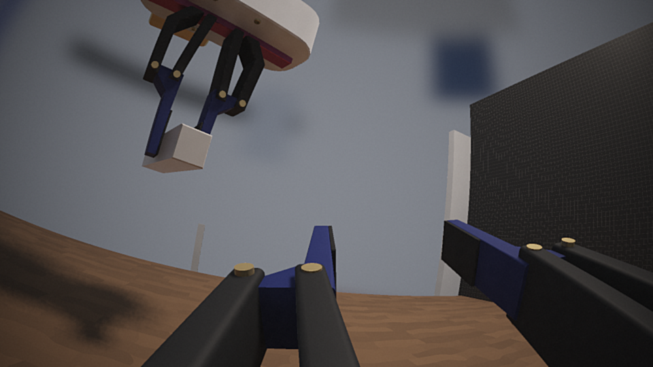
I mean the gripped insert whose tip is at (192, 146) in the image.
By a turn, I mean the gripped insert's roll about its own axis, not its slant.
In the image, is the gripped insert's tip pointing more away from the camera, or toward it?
Toward
